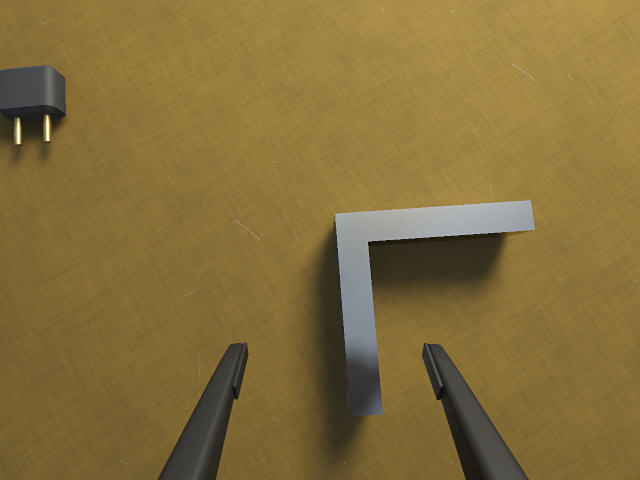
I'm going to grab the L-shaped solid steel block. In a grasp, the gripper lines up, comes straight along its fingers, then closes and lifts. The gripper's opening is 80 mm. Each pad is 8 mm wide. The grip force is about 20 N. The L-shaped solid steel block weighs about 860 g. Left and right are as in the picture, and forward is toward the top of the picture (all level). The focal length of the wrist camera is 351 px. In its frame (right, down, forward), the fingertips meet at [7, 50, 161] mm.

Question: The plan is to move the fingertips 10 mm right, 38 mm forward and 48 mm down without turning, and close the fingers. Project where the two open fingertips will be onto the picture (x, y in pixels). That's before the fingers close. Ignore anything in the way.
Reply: [282, 269] and [414, 270]

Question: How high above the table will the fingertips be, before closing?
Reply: 16 mm

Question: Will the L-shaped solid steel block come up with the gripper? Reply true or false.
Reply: true
